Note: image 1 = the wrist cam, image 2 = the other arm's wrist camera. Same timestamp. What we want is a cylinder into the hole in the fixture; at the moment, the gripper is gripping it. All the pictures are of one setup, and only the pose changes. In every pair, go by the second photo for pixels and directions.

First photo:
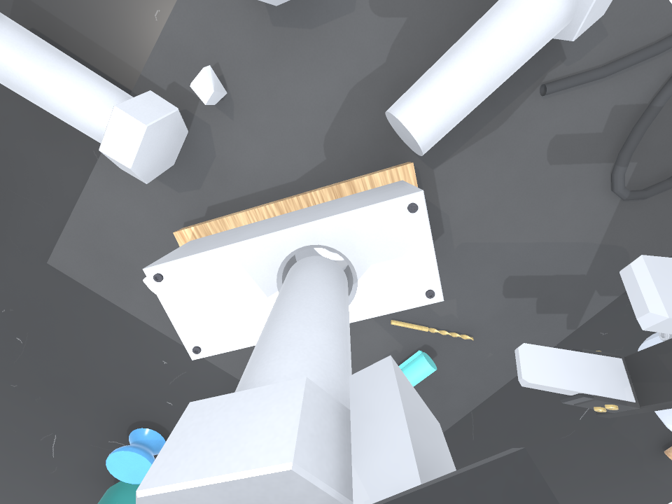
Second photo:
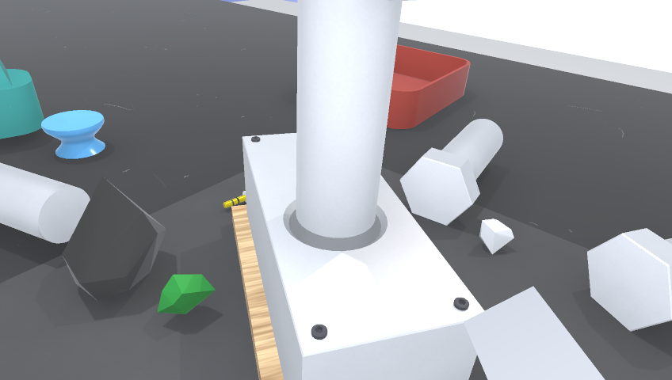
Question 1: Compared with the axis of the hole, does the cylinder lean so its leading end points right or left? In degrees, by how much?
0°
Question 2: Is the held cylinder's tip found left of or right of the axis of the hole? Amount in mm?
0 mm
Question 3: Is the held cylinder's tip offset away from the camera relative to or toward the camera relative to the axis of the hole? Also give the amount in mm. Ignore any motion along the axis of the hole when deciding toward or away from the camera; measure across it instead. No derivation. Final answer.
0 mm
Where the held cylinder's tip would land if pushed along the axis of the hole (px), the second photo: (335, 217)

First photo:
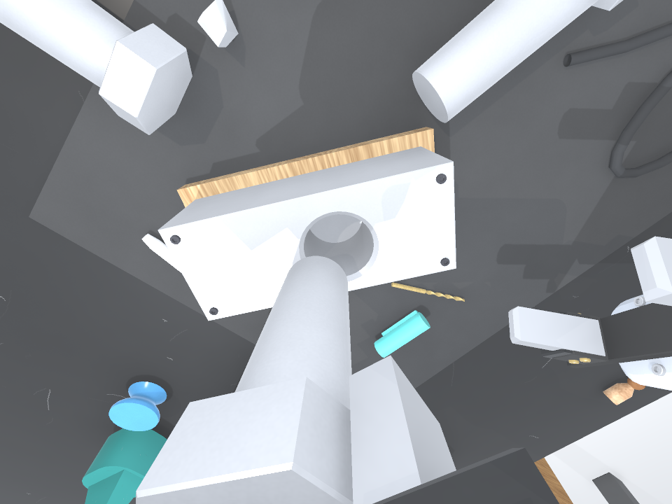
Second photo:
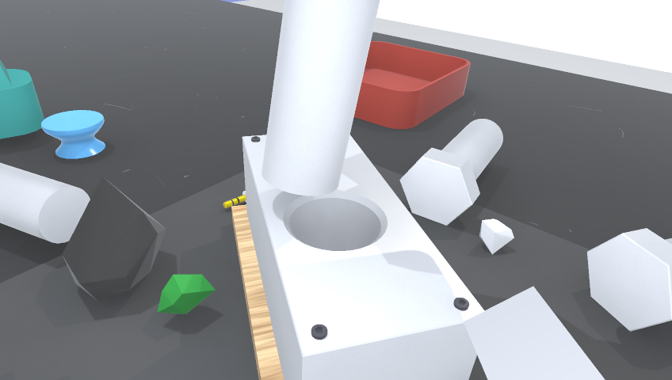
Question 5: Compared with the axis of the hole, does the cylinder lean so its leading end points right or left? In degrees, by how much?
Left, 8°
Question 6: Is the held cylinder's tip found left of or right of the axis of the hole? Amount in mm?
Left, 13 mm
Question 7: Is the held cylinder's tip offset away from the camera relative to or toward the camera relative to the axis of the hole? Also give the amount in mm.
Away, 10 mm
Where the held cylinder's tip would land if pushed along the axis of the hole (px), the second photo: (300, 201)
